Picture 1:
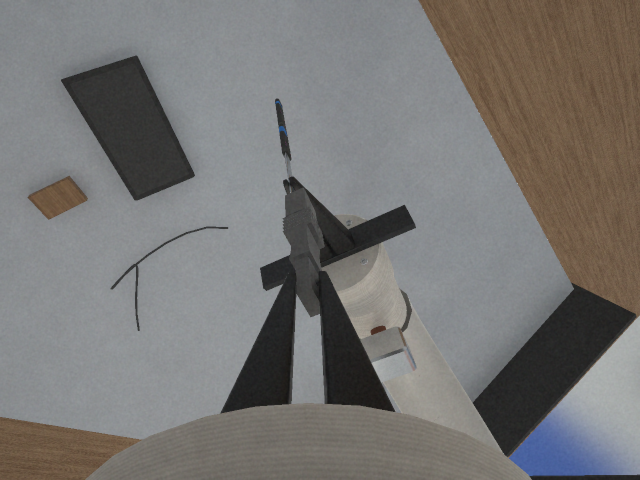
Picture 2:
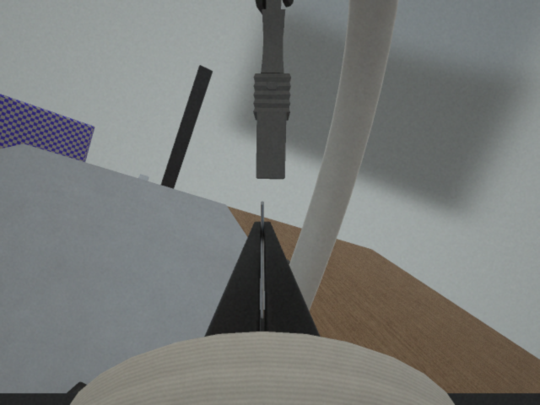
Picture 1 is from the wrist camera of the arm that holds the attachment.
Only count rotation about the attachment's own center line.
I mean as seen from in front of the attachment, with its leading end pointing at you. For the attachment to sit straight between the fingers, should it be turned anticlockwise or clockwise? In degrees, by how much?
24° anticlockwise
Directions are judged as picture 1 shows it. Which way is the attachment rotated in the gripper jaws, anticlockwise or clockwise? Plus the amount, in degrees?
24° anticlockwise
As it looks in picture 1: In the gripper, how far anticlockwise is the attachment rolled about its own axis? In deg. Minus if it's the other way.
+24
